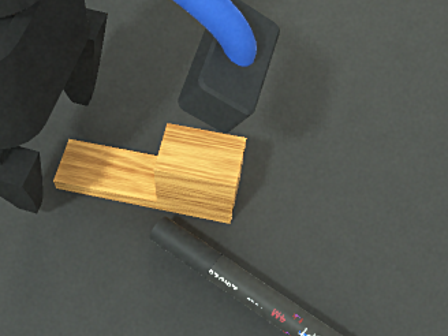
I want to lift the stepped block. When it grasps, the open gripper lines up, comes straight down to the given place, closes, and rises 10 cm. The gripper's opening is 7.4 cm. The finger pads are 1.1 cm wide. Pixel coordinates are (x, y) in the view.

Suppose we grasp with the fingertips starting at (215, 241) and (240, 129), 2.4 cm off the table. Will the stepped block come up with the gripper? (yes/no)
yes
